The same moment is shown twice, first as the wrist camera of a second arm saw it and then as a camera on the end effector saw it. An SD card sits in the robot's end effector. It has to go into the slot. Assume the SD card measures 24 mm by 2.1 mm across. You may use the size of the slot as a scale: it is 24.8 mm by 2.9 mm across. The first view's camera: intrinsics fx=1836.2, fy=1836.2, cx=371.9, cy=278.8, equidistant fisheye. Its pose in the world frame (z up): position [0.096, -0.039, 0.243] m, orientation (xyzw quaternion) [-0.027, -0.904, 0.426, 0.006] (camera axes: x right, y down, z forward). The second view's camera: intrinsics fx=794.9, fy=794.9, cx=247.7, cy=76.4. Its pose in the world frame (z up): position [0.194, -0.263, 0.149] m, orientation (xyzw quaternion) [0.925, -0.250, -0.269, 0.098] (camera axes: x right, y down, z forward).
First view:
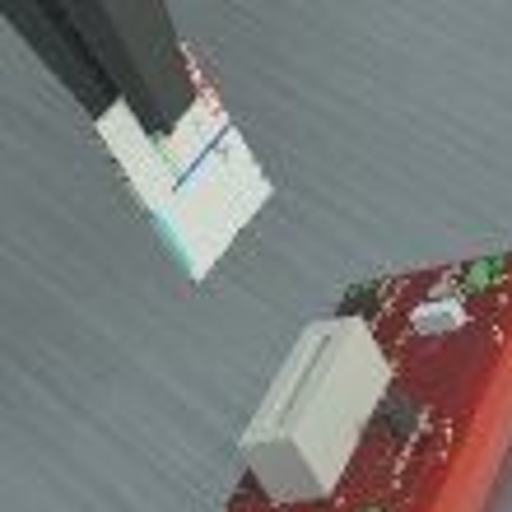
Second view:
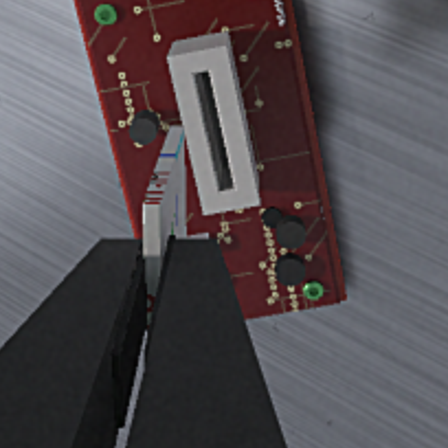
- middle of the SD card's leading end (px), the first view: [232, 236]
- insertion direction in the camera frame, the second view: [0.00, -0.26, 0.97]
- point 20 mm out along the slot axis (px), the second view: [209, 171]
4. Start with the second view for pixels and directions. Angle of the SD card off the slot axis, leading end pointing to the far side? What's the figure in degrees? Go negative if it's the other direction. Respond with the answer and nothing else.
2.2
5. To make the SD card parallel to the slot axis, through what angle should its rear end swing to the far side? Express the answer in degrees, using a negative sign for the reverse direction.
2.2
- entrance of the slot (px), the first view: [299, 378]
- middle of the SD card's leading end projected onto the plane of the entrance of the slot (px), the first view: [318, 377]
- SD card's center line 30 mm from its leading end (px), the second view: [156, 289]
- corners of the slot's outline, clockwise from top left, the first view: [317, 335], [331, 333], [280, 424], [266, 426]
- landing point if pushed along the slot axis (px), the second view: [192, 133]
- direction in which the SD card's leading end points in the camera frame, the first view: [0.46, 0.75, 0.47]
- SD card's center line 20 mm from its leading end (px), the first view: [172, 141]
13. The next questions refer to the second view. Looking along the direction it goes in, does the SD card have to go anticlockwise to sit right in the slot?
Yes
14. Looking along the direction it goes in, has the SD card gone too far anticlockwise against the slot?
No
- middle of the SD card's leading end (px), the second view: [179, 198]
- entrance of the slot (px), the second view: [214, 133]
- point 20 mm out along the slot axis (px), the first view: [245, 290]
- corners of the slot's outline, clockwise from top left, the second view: [193, 74], [208, 71], [234, 189], [220, 192]
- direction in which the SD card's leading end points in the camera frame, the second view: [0.01, -0.22, 0.98]
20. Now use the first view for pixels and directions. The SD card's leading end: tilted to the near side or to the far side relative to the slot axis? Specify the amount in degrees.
far side, 1.8 degrees
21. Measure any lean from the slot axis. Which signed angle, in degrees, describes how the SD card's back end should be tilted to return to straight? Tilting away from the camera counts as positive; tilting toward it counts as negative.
+1.8°
